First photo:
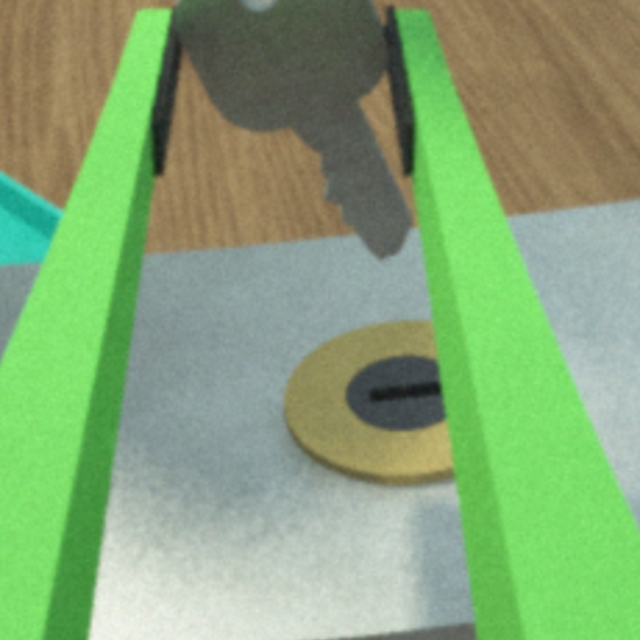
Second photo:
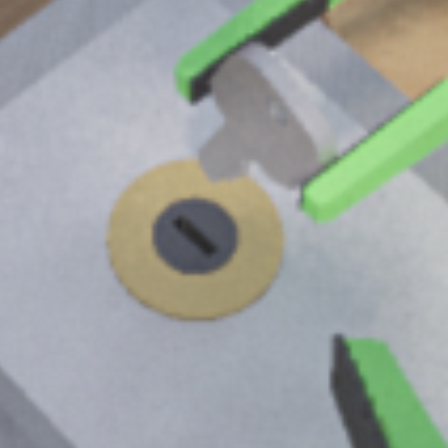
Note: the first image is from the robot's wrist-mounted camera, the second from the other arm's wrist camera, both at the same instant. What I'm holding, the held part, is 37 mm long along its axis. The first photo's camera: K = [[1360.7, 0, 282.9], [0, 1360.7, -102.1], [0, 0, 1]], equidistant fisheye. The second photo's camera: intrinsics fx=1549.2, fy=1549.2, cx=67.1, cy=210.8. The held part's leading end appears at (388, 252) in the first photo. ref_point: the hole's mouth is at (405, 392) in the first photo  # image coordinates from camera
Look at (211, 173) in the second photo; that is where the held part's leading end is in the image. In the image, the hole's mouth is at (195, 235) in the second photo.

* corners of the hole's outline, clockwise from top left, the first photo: (368, 389), (439, 381), (442, 394), (370, 403)
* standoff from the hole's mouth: 20.2 mm
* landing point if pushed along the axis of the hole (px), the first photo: (396, 398)

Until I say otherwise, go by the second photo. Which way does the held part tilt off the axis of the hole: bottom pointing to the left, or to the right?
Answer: left

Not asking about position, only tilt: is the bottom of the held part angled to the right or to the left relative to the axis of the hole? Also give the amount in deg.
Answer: 14° left
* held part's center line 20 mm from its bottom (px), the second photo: (253, 135)
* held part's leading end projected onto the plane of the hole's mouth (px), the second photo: (204, 237)

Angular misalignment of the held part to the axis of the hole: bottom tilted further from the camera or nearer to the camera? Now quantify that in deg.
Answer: 13° further
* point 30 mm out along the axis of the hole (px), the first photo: (393, 168)

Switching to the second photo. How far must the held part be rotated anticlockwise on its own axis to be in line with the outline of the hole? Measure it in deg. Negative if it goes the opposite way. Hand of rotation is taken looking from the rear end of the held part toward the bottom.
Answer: +3

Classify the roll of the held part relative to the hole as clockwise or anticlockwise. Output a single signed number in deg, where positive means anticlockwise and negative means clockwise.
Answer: -3
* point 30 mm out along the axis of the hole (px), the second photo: (205, 137)

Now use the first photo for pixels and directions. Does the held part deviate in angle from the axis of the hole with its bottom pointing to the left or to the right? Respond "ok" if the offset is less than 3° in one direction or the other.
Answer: right

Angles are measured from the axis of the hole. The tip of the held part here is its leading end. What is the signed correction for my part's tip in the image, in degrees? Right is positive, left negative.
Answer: -19°
